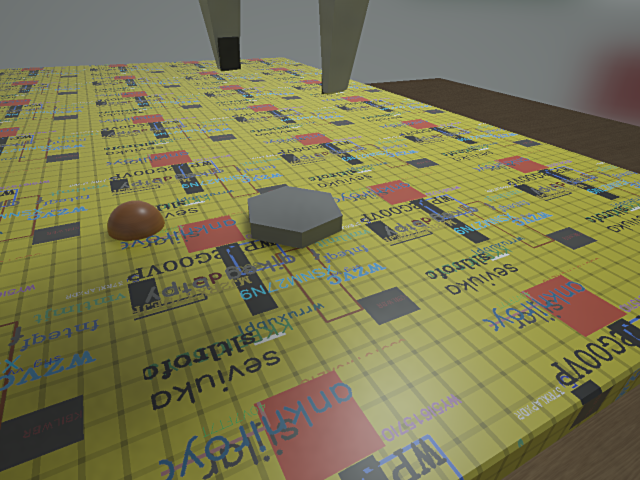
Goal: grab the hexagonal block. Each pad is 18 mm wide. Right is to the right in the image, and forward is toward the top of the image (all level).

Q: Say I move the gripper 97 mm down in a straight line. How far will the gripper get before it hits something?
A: All the way
